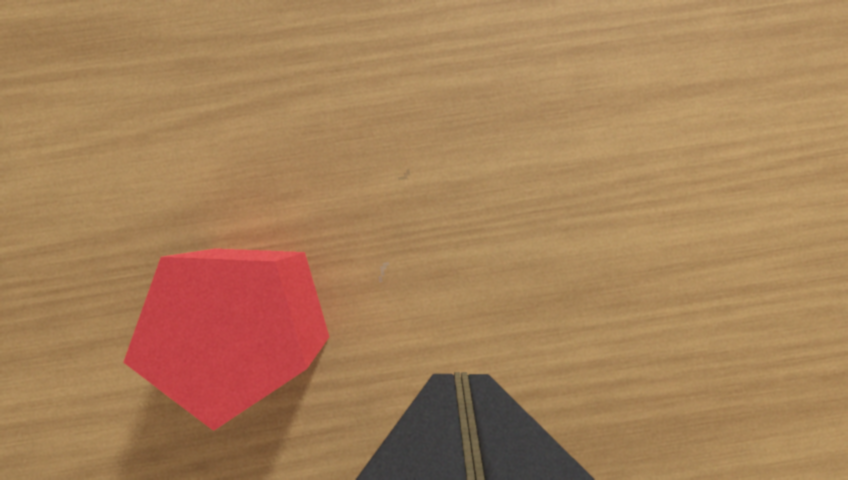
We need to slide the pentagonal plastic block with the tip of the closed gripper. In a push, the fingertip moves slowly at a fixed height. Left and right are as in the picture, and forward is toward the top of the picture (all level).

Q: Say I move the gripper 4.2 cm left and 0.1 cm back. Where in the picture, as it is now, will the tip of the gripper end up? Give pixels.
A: (251, 396)

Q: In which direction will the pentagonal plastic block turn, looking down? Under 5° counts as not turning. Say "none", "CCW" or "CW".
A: CW
